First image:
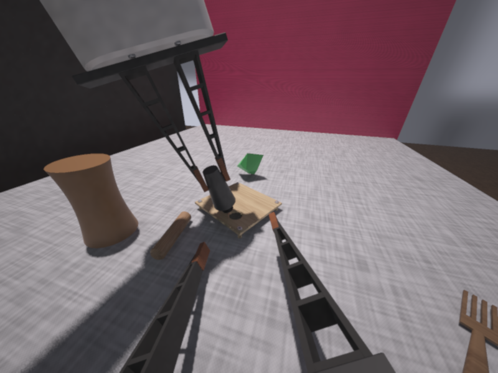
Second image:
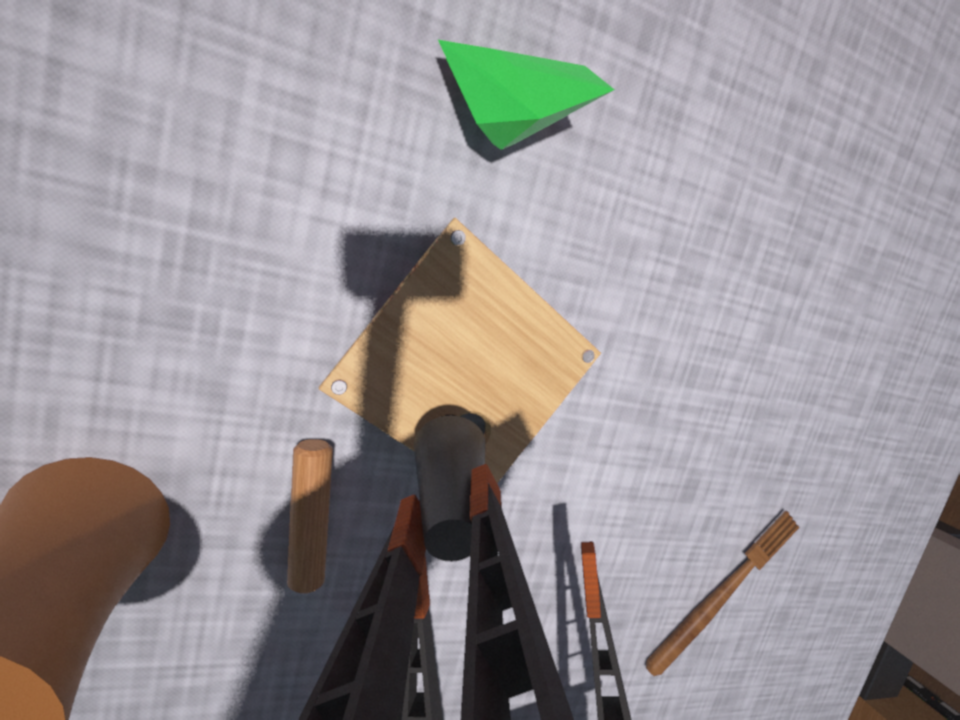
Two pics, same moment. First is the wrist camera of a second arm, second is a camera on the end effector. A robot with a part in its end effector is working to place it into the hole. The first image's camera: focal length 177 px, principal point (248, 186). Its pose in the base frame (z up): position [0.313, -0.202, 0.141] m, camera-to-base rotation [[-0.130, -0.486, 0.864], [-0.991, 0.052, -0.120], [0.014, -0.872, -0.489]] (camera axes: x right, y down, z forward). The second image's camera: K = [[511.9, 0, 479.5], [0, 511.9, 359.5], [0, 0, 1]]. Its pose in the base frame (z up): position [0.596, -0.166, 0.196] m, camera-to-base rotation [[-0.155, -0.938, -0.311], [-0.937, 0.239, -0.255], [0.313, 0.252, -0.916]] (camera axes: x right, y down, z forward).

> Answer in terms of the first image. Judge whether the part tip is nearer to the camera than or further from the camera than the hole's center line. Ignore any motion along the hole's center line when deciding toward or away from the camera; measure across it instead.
further

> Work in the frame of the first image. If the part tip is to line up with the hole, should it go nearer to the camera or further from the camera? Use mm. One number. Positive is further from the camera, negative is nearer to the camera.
-6.3

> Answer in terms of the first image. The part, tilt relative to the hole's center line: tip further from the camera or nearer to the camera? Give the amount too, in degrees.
further, 8 degrees

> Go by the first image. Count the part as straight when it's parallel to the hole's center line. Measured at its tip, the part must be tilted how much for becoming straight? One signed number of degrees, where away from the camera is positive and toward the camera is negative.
-8°

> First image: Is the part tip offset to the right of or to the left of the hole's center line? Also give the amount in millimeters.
left, 9.8 mm

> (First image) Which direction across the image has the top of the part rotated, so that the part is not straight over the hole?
Left

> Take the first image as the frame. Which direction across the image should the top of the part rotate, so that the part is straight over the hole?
Right
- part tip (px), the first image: (227, 209)
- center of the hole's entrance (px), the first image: (235, 214)
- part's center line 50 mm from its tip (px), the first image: (214, 179)
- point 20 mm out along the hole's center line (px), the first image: (235, 201)
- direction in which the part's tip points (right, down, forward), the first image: [0.23, 0.76, 0.61]
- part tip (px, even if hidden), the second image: (449, 429)
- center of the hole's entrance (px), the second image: (469, 432)
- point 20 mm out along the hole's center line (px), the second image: (484, 451)
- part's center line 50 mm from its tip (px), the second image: (451, 511)
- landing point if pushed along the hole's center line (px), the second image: (446, 425)
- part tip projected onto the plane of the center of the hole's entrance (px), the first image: (228, 212)
